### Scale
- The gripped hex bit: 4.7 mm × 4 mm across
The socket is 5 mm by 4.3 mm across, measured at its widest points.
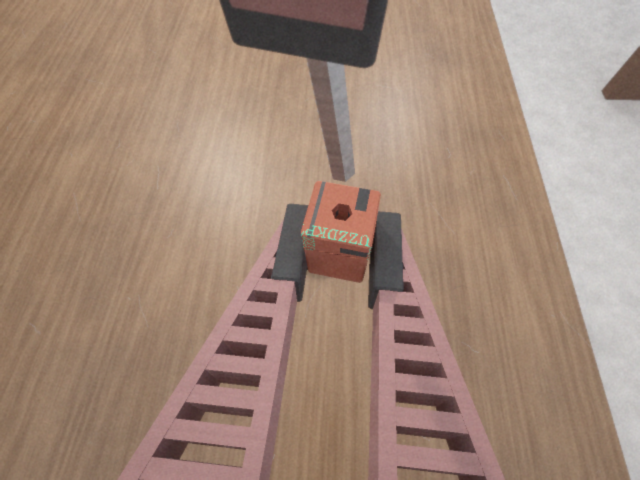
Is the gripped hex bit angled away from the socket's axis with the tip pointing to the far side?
yes
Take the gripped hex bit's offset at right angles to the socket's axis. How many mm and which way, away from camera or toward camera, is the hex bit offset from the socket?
3 mm toward the camera.
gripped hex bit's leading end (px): [342, 172]
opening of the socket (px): [342, 212]
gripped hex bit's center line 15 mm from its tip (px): [332, 107]
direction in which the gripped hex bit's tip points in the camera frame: [0.14, 0.39, 0.91]
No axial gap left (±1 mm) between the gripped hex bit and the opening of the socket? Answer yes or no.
no
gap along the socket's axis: 18 mm
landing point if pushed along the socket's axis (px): [340, 222]
